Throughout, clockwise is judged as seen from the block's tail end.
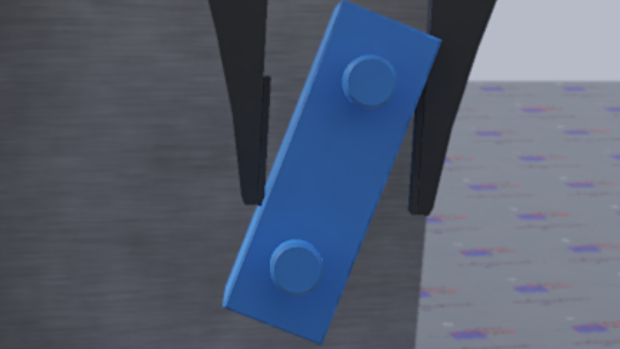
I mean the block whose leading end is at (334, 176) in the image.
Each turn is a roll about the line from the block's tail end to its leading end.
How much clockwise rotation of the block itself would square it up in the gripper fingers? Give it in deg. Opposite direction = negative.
18.2
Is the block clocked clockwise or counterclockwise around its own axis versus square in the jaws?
counterclockwise
